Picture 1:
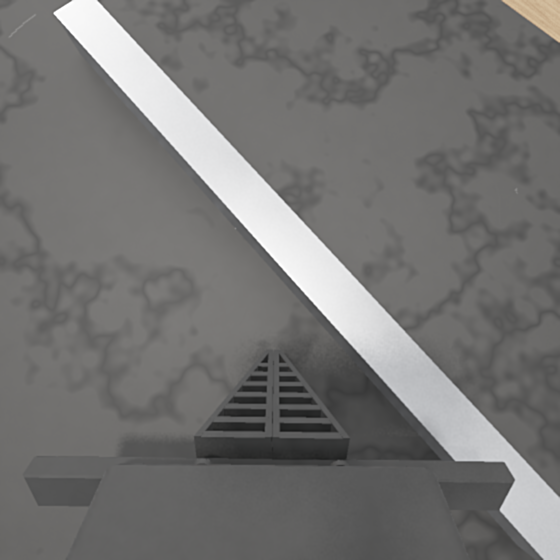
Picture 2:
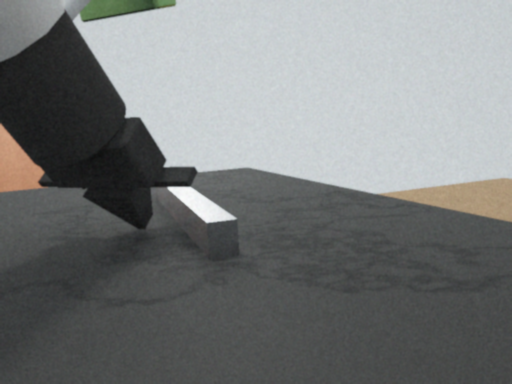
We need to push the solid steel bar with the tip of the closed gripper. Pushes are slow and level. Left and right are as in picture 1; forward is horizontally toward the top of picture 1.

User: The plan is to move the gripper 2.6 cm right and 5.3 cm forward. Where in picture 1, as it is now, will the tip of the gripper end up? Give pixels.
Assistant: (336, 233)

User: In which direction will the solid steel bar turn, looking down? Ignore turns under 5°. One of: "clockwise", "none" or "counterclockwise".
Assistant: counterclockwise
